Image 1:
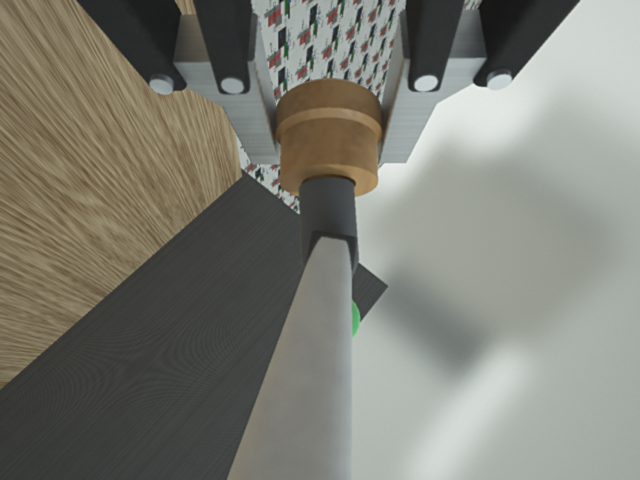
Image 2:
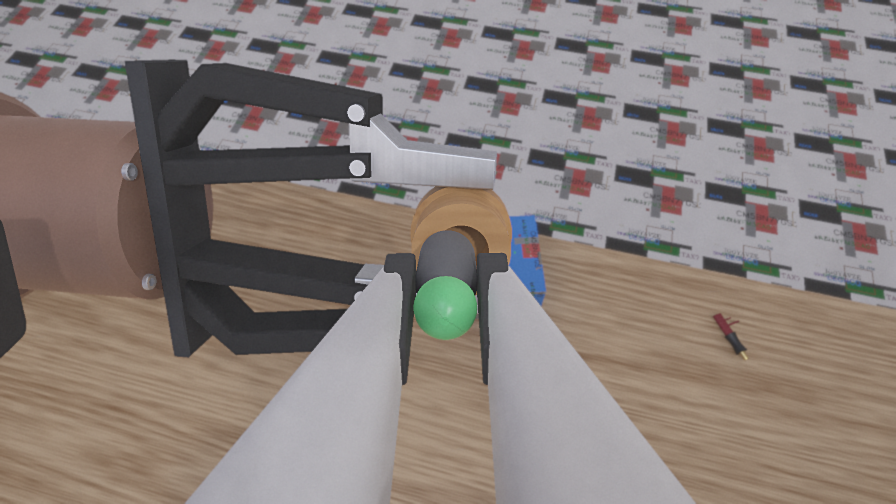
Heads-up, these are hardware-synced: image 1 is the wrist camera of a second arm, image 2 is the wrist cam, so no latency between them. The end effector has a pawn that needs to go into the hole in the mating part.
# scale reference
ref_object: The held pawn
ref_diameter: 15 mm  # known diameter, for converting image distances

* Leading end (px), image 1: x=326, y=186
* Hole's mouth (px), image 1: x=328, y=184
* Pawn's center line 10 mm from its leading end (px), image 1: x=328, y=222
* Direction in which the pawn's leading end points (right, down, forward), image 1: [-0.05, -0.98, 0.21]
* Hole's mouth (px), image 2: x=461, y=251
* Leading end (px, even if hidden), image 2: x=447, y=256
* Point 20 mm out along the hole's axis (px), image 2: x=461, y=281
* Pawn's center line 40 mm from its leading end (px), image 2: x=445, y=318
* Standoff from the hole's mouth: 2.0 mm
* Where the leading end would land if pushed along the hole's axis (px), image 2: x=447, y=253
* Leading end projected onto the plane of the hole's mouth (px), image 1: x=326, y=179

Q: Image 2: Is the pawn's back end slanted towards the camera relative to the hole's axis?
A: Yes

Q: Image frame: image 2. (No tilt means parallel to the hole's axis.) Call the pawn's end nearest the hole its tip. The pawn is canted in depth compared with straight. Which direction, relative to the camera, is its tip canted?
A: Away from the camera

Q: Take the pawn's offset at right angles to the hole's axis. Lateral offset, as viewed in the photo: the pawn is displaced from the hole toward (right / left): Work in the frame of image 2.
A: Left

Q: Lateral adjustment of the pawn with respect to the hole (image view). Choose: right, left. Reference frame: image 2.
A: Right

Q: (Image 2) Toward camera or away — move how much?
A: 0.7 mm toward the camera.

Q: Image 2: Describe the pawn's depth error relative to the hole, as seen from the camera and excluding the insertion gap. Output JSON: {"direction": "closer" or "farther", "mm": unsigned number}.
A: {"direction": "farther", "mm": 0.7}
